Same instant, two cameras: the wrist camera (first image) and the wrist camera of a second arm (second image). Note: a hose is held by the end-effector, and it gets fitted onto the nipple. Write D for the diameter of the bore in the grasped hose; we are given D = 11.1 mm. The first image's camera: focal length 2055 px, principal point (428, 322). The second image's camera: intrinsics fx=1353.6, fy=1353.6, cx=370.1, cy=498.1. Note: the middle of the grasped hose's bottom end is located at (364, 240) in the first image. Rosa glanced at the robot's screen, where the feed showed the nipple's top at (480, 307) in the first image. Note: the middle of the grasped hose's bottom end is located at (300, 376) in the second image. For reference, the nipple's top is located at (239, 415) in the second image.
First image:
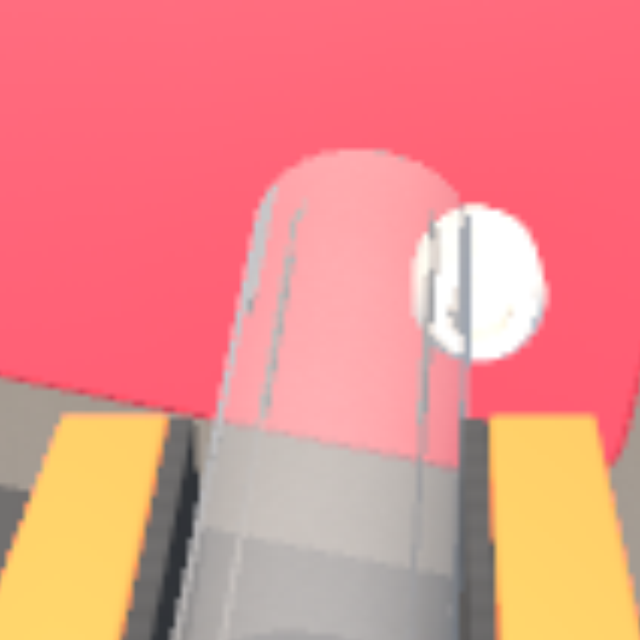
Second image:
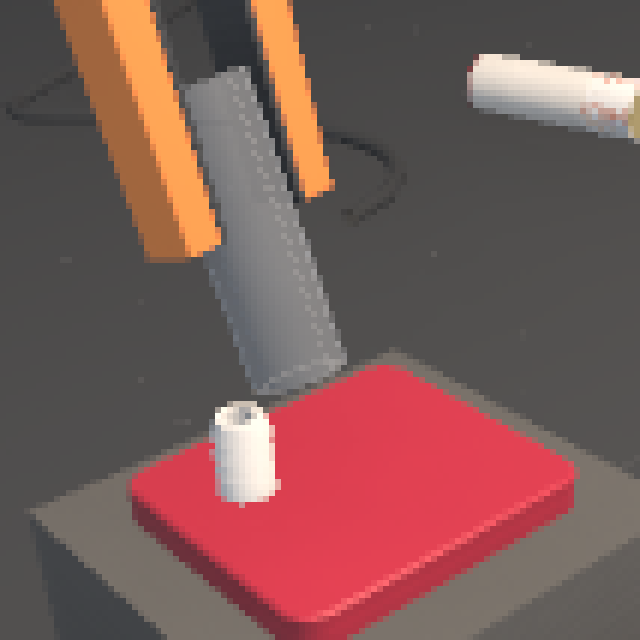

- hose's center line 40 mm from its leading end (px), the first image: (319, 615)
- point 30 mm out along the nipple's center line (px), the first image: (491, 417)
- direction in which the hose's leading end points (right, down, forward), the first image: [0.04, -0.59, 0.81]
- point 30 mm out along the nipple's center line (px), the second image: (219, 251)
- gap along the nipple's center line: 5.5 mm
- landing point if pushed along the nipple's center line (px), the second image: (302, 404)
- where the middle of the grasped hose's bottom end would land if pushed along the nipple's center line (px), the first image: (366, 225)

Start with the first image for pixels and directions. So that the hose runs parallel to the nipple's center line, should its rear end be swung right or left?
right

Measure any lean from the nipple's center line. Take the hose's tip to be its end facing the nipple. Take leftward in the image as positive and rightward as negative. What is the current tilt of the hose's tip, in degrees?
-2°

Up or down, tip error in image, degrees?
Up 22°

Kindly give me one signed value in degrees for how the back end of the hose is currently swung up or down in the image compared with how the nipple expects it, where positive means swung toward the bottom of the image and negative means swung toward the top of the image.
+22°

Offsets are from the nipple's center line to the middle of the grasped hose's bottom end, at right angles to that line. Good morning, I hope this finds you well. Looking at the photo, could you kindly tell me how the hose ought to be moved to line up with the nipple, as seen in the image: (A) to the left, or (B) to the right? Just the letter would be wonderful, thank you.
B

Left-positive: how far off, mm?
8.8 mm

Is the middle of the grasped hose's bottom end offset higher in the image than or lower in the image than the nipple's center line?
higher

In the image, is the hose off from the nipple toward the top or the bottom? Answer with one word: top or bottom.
top

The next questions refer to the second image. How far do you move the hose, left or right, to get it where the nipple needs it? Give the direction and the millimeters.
10.9 mm left

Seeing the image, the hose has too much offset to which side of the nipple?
The right
